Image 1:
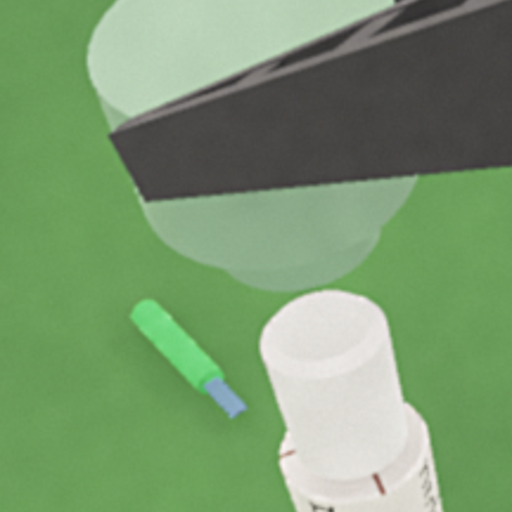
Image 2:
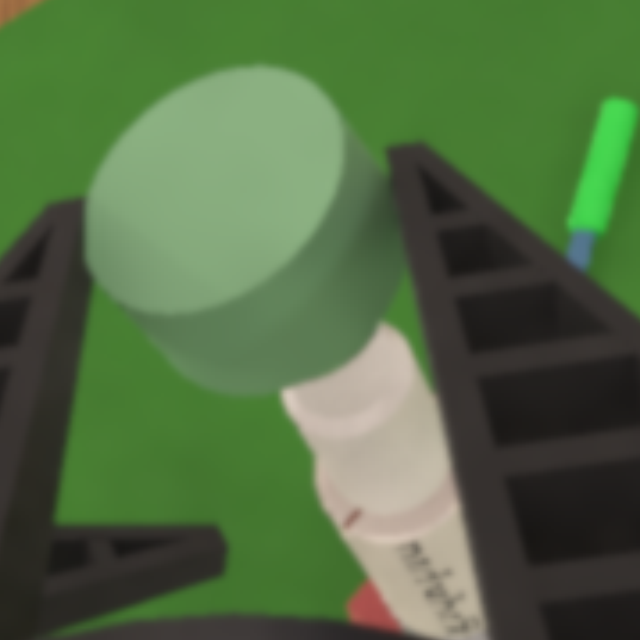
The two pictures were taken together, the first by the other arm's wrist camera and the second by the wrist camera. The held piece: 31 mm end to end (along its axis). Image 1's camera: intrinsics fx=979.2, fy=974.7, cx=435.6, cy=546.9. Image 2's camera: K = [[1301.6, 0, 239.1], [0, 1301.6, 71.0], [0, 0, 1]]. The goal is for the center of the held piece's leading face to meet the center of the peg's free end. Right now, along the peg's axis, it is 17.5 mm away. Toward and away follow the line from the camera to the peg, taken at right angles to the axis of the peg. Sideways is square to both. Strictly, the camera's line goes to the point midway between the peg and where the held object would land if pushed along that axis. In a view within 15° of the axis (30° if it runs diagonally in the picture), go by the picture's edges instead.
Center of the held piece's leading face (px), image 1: (298, 230)
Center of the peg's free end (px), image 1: (320, 325)
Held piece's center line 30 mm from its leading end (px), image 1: (242, 36)
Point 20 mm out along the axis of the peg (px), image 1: (291, 217)
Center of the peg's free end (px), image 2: (343, 368)
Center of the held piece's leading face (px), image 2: (309, 304)
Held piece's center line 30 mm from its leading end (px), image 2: (212, 187)
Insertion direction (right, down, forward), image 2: [0.35, 0.68, 0.64]
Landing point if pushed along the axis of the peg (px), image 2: (345, 369)
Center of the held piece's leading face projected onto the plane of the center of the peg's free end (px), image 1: (323, 323)

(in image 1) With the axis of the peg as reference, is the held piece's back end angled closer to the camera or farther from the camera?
Closer

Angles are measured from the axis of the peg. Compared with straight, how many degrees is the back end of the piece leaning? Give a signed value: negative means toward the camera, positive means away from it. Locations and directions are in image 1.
-7.0°
